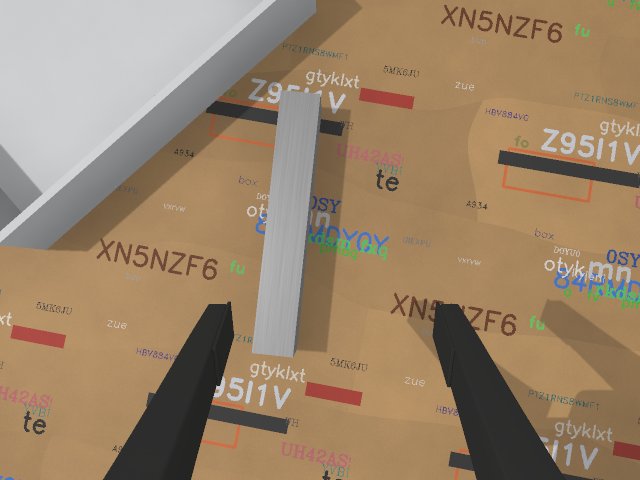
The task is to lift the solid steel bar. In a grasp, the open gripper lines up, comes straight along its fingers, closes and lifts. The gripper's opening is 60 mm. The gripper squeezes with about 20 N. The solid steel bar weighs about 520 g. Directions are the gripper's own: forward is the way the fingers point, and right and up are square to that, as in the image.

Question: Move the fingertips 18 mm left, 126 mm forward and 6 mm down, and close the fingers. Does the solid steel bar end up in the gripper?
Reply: Yes

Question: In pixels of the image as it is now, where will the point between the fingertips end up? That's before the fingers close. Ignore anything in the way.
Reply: (298, 191)
